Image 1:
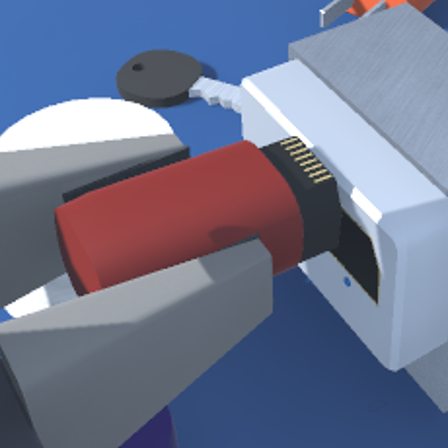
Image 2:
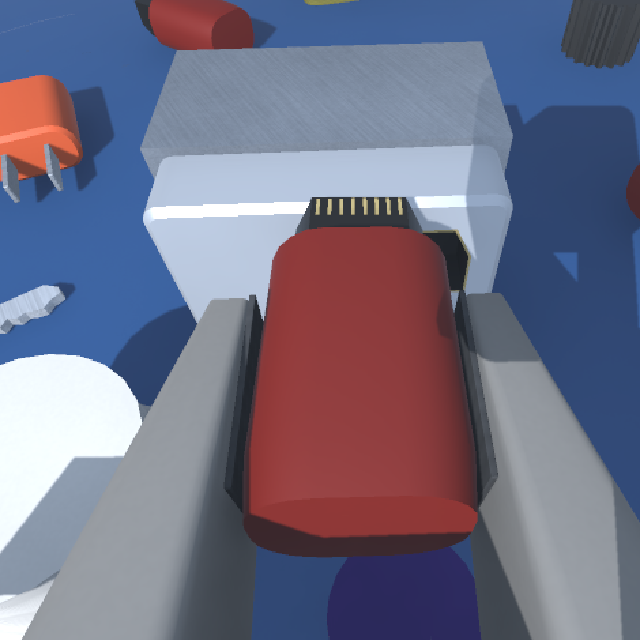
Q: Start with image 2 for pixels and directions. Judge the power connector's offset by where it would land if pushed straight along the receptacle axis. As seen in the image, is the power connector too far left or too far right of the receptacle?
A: Too far left
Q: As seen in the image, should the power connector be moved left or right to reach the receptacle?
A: Right
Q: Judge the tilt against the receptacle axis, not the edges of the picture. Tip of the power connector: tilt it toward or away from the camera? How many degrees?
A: Toward, 3°
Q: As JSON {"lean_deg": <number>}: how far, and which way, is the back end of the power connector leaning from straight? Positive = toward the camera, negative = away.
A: {"lean_deg": 3}
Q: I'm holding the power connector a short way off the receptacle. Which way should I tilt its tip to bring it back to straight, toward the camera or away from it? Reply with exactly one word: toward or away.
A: toward
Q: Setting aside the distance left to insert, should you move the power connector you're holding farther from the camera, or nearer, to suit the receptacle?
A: Farther
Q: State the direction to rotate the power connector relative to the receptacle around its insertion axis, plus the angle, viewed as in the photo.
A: counterclockwise, 2°
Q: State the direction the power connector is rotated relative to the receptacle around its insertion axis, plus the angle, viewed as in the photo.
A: clockwise, 2°
